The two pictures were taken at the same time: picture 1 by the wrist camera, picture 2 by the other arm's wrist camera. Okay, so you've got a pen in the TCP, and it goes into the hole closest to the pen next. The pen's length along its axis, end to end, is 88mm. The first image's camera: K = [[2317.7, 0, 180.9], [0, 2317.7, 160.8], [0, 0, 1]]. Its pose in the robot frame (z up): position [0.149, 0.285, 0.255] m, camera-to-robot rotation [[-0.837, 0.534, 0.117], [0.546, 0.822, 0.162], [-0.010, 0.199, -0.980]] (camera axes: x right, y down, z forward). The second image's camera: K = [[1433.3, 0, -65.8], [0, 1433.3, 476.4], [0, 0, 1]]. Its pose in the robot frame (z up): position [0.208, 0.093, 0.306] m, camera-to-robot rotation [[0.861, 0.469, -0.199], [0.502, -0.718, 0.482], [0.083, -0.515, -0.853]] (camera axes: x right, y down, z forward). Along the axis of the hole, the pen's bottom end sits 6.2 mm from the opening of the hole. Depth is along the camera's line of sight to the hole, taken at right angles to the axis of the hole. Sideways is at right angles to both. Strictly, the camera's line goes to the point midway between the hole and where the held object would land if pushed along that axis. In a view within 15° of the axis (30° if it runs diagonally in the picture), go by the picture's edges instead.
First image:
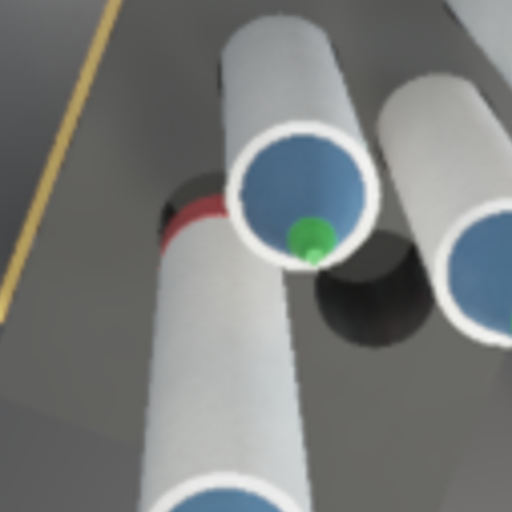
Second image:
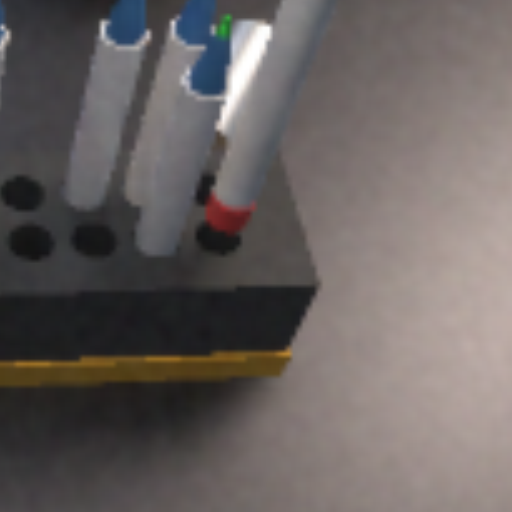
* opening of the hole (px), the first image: (219, 231)
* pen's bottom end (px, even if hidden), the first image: (220, 250)
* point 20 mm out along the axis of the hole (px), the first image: (221, 290)
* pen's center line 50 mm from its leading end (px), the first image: (223, 437)
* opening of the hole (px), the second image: (217, 237)
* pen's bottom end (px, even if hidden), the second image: (225, 218)
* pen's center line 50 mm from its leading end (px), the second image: (290, 49)
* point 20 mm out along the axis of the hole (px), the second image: (241, 176)
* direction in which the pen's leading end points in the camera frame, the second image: [-0.08, 0.51, 0.85]
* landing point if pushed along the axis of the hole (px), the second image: (218, 236)
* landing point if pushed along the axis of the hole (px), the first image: (219, 233)
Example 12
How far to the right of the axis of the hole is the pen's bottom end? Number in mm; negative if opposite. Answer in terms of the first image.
0
